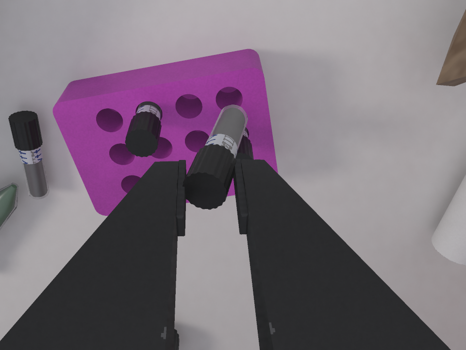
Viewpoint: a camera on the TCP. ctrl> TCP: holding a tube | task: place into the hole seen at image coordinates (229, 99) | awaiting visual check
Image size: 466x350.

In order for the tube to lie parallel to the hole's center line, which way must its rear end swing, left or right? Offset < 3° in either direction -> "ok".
Right

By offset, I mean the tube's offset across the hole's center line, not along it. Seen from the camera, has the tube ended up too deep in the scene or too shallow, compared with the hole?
Too shallow

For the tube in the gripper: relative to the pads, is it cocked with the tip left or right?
Right

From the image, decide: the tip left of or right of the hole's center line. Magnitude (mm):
1.2 mm right

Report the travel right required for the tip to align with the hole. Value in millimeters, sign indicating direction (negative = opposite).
-1.2
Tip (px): (234, 116)
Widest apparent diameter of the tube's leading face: 26 px
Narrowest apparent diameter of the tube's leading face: 23 px
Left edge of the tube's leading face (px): (221, 116)
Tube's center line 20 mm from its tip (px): (220, 150)
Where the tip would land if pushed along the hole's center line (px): (230, 78)
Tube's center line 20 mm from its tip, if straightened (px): (237, 151)
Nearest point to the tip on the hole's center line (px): (232, 139)
